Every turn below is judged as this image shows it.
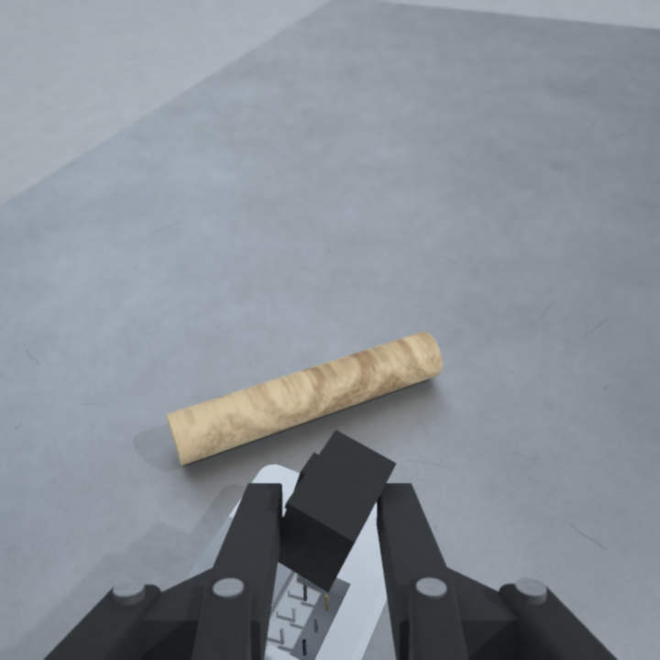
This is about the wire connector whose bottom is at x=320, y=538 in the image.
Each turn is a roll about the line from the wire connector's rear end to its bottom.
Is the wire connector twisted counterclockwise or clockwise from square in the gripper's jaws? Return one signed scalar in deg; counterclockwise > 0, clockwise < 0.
-26
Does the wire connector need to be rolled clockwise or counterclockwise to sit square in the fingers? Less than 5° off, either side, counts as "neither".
Counterclockwise
